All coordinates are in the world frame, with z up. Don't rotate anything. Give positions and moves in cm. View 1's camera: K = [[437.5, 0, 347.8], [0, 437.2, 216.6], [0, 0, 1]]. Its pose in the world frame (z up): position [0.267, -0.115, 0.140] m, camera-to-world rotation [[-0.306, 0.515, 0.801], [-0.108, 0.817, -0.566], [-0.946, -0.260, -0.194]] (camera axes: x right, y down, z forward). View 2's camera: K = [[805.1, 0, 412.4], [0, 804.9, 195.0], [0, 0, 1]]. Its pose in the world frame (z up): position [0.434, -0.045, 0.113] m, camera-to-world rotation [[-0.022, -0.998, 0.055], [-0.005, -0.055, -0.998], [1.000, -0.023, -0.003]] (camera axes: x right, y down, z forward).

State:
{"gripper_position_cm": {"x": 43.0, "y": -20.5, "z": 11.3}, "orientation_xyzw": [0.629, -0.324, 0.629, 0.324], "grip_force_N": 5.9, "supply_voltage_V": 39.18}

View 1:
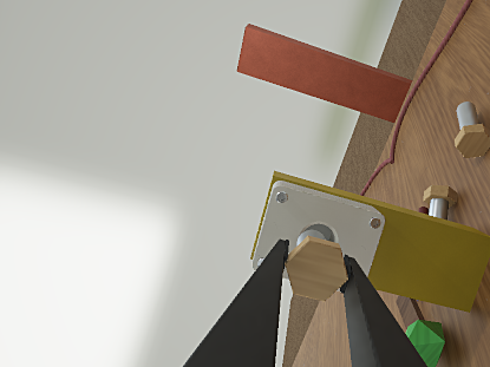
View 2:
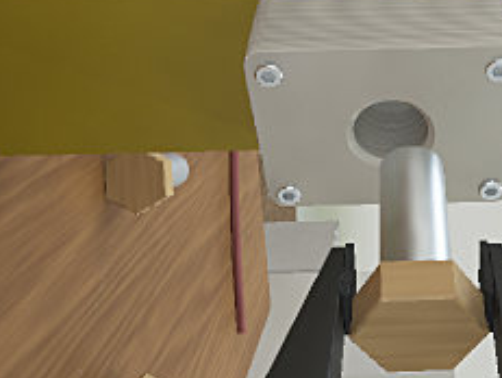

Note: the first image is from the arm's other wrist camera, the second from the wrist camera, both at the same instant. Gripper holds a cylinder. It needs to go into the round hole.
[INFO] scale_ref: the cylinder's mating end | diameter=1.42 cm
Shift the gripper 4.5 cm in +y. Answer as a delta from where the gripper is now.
{"x": 0.0, "y": 4.5, "z": 0.0}
